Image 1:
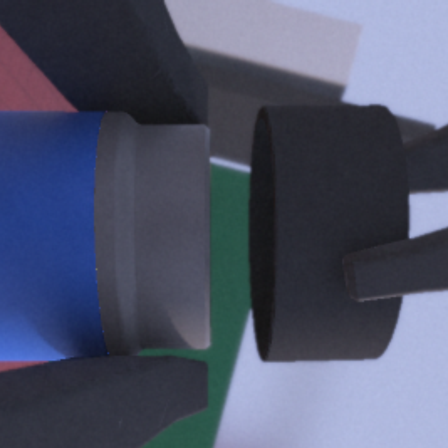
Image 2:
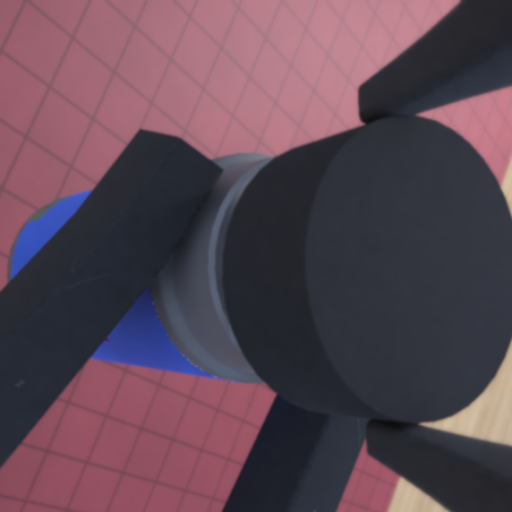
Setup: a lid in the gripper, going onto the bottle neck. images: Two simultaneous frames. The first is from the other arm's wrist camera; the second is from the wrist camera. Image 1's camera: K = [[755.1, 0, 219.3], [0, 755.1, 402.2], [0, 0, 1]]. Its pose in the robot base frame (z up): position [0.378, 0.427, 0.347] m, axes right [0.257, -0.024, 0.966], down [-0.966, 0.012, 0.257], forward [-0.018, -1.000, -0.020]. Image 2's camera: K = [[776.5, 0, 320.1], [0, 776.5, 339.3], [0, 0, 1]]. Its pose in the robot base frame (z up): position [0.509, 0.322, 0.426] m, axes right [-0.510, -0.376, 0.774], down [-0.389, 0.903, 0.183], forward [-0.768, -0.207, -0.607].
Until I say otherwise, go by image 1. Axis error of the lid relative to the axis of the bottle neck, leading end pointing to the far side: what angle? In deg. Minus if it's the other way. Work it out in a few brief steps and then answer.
Leading end at (259, 238)
20 mm back along its center line: (363, 236)
If it were straight, that would be at (365, 238)
The difference has a component of 1.0 px to the far side
At about 1.03 px/mm, that's 1.0 / 1.03 = 1.0 mm
Its rear end leans asin(1.0 / 20) = 3° that way, so its leading end points to the near side
Final answer: -3

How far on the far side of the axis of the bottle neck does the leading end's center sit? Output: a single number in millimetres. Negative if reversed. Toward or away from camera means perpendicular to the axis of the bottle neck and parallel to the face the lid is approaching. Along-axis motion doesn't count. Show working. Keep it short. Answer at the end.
Image 1: leading end at (259, 238), bottle neck at (210, 240)
Image 2: leading end at (336, 279), bottle neck at (308, 267)
Let g be the gap along the axis, d the offset away from image 1's camera, and s the offset downward in image 1
s ≈ -0.4 mm
In image 1 it looks 9.4 mm out along the axis: 1.0 g = 9.4
In image 2 it looks 2.3 mm across the axis (down is positive): -0.95 d + 0.32 s = 2.3
Solving: g = 9.4 mm, d = -2.6 mm
Final answer: -2.6

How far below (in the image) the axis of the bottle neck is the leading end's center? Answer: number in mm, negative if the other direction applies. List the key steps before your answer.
Leading end at (259, 238), bottle neck at (210, 240)
Gap along the axis ≈ 9.5 mm
Pushed straight on, it lands at (210, 238)
Its miss has a component of 2.0 px toward the top of the picture
Scale that way ≈ 5.34 px/mm
Offset = 2.0 / 5.34 = 0.4 mm
Final answer: -0.4

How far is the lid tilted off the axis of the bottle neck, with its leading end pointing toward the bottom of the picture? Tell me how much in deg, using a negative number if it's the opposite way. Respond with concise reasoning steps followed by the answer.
Leading end at (259, 238)
20 mm back along its center line: (363, 236)
If it were straight, that would be at (365, 238)
The difference has a component of 1.9 px toward the top of the picture
At about 5.37 px/mm, that's 1.9 / 5.37 = 0.4 mm
Its rear end leans asin(0.4 / 20) = 1° that way, so its leading end points toward the bottom of the picture
Final answer: 1
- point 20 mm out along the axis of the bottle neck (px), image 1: (313, 240)
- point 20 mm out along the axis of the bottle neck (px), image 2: (382, 264)
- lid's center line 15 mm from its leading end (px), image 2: (396, 273)
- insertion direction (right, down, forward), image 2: [-0.63, -0.05, 0.78]
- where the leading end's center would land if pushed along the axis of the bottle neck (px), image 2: (303, 280)
